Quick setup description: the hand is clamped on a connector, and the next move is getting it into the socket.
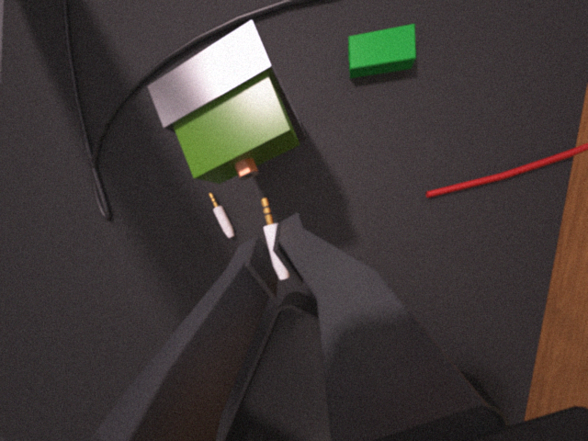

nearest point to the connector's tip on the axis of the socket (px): [257, 197]
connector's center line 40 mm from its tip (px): [284, 276]
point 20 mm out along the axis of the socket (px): [265, 215]
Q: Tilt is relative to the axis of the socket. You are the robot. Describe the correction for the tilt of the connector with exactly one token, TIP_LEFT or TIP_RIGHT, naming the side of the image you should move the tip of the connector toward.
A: TIP_LEFT
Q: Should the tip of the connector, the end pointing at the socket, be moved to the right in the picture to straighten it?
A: No
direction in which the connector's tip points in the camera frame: [-0.26, -0.96, 0.06]
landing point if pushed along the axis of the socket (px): [255, 178]
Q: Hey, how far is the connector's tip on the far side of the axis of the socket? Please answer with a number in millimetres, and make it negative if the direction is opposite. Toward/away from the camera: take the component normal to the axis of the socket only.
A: 8.9
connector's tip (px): [263, 198]
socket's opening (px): [249, 175]
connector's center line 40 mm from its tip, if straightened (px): [294, 272]
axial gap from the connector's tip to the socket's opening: 10.8 mm
